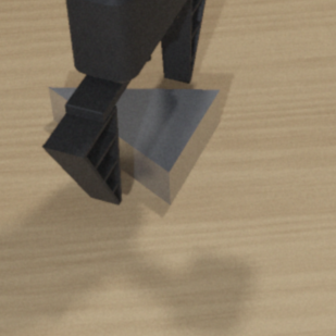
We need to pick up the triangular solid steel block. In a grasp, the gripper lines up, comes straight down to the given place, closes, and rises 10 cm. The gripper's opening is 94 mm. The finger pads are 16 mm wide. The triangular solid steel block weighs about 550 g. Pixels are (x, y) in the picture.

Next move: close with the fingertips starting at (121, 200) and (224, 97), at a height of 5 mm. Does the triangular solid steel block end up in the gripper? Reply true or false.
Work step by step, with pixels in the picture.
Way in: clear.
The fingers overlap it by 19 mm from their tips.
Width at the pads: 63 mm
Once gripped, the pads press on it about 5° from head-on.
Weight: about 550 g
Center of mass: (146, 131), 18 mm horizontally from the middle of where it's gripped
The pads can hold that.
Answer: true
